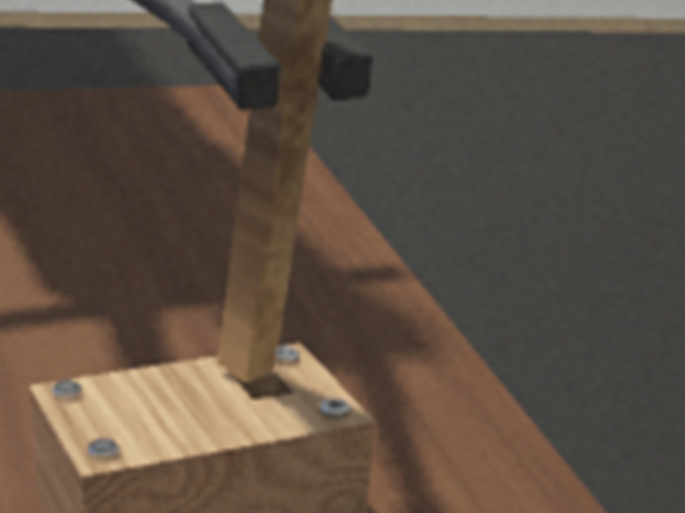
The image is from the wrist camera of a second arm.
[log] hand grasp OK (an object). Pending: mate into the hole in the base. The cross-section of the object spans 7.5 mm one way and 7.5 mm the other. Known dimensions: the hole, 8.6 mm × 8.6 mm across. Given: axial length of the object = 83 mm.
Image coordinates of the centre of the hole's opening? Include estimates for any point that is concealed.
(264, 386)

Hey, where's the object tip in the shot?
(245, 367)

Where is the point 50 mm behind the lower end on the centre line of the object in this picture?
(282, 107)

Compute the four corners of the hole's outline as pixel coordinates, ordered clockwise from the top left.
(234, 379), (276, 372), (295, 393), (252, 400)

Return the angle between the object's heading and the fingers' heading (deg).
88 degrees

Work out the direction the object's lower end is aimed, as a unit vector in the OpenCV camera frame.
[-0.14, 0.75, 0.65]

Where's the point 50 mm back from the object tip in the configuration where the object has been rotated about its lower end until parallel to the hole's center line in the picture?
(254, 94)

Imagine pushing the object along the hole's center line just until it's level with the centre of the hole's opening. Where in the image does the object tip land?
(245, 375)

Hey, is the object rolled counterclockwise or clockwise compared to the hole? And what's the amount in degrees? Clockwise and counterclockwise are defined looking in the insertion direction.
Can't tell exactly from this view: probably between 5 degrees clockwise and 30 degrees counterclockwise. I'd look again from closer, or from another side.

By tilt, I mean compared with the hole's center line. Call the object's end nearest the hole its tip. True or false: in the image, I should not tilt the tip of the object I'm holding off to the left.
True

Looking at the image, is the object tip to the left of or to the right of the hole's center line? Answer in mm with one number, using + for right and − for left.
-4

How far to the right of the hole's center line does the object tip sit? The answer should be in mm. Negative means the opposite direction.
-4

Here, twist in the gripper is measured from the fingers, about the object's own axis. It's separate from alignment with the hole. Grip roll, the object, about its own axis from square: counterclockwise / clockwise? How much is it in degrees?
Can't tell exactly from this view: somewhere between 5 degrees clockwise and 31 degrees counterclockwise. I'd look again from closer, or from another side.

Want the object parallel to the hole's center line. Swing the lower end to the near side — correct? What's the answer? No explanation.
Yes

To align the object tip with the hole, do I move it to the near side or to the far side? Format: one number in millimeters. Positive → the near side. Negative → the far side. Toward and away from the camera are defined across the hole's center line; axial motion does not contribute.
4
